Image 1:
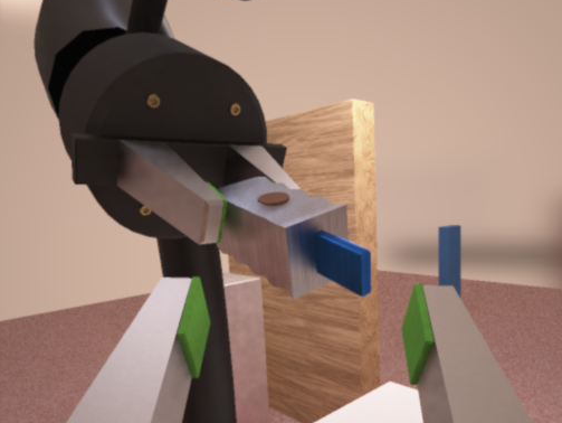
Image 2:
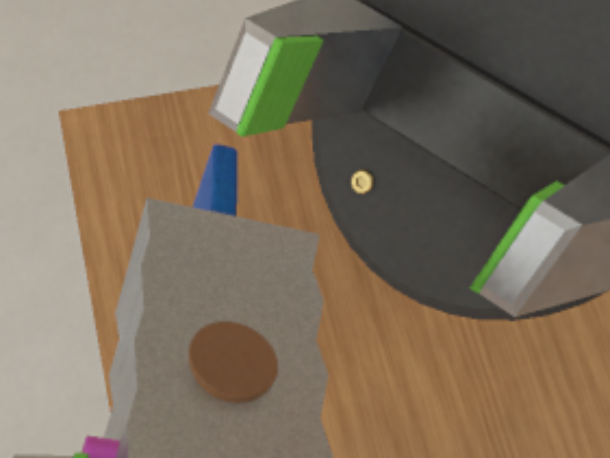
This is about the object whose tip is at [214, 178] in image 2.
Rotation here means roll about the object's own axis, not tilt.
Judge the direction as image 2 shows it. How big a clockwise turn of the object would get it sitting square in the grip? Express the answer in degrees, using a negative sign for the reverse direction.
-14
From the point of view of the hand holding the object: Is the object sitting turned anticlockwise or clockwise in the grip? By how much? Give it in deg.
Clockwise, 14°
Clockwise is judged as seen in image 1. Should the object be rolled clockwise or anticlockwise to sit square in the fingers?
Clockwise
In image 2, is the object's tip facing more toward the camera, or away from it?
Away
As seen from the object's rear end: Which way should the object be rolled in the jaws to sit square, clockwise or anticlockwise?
Anticlockwise
